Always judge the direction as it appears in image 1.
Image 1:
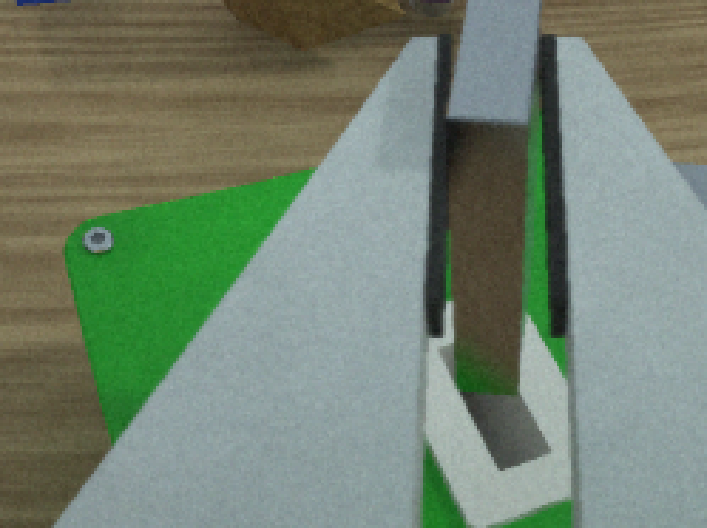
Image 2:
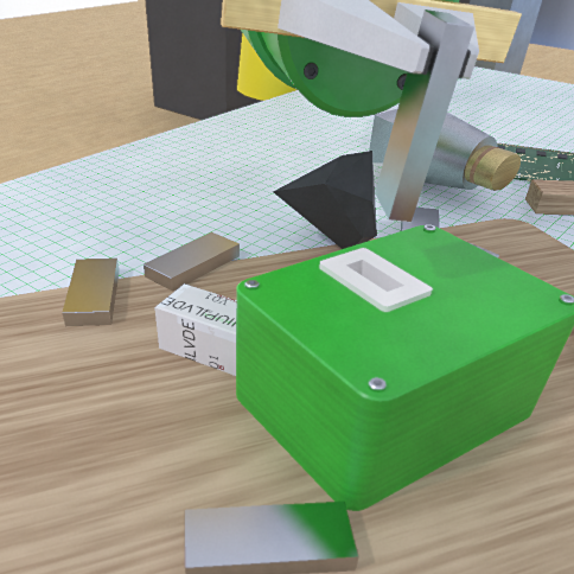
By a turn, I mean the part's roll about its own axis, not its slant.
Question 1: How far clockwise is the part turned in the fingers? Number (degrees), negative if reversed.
+6
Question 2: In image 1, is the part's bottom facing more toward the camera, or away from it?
away
